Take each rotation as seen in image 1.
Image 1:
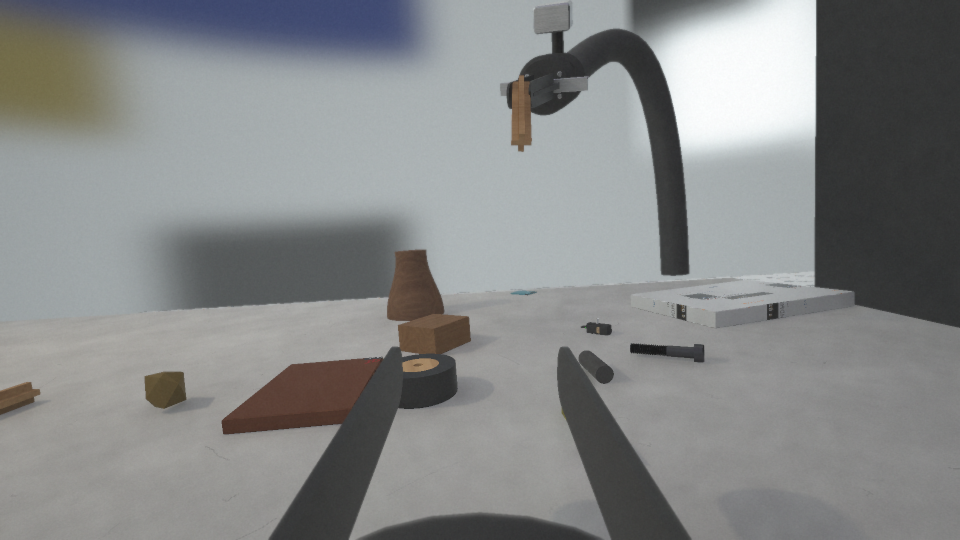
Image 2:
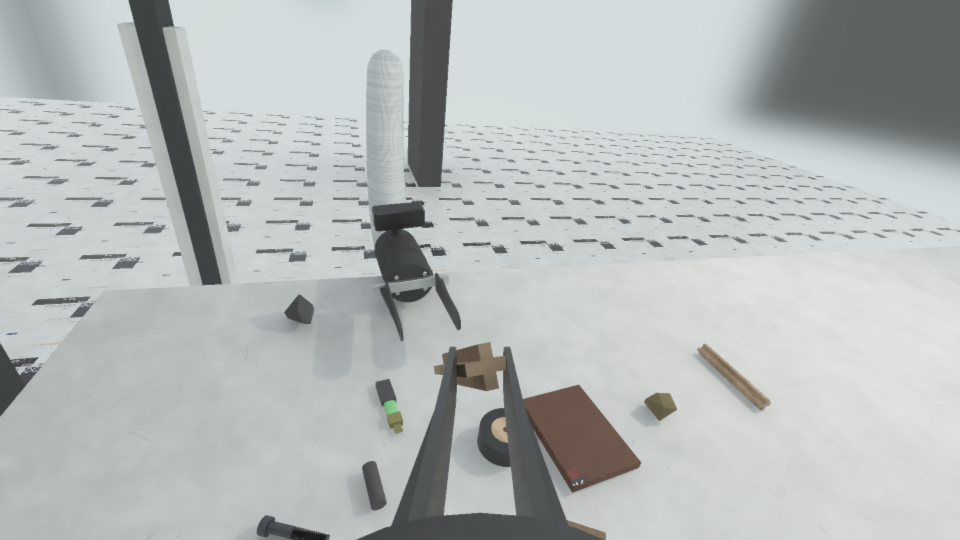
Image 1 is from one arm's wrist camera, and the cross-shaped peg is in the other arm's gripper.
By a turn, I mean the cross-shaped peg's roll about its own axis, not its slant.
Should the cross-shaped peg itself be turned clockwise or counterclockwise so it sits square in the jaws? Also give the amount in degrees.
11° counterclockwise
